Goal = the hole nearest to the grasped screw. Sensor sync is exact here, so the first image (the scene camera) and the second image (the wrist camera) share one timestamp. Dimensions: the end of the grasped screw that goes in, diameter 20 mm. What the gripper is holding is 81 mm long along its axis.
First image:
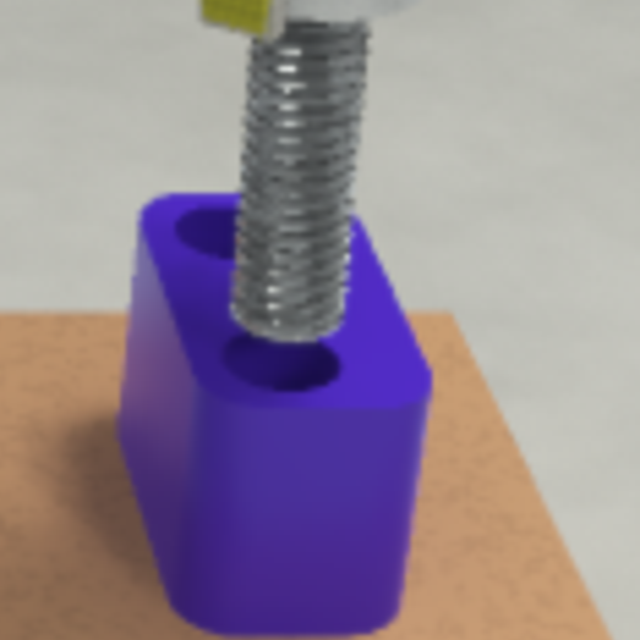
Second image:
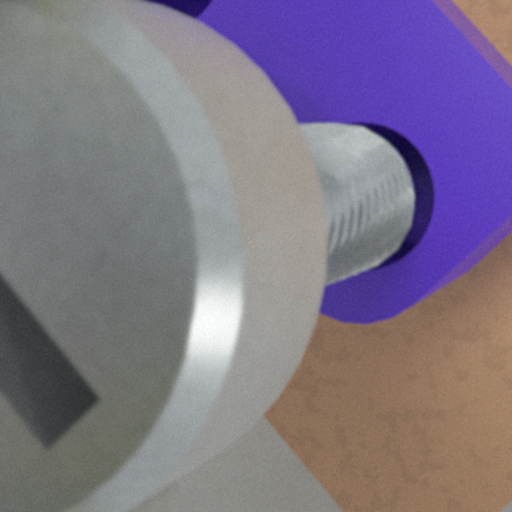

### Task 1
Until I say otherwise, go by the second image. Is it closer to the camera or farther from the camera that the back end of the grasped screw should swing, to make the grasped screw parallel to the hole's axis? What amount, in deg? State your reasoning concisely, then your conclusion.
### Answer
Tip at (345,198)
50 mm back along its center line: (173,227)
If it were straight, that would be at (191,221)
The difference has a component of 18.8 px farther from the camera
At about 10.51 px/mm, that's 18.8 / 10.51 = 1.8 mm
Its back end leans asin(1.8 / 50) = 2° that way, so its tip points closer to the camera
Answer: 2° closer
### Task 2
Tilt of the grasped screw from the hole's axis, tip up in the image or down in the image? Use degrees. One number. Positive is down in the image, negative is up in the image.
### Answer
0
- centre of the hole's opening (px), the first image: (281,360)
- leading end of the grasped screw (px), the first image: (286,315)
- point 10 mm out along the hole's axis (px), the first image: (287,309)
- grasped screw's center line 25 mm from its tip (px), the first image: (297,183)
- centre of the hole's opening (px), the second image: (362,196)
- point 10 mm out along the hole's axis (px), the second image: (342,199)
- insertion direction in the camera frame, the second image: [0.18, 0.01, 0.98]
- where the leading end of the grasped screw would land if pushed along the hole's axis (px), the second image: (362,196)
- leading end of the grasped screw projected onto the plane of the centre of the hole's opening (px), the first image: (281,360)
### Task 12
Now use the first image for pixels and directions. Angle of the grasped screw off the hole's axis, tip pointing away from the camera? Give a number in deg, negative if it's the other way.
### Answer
0
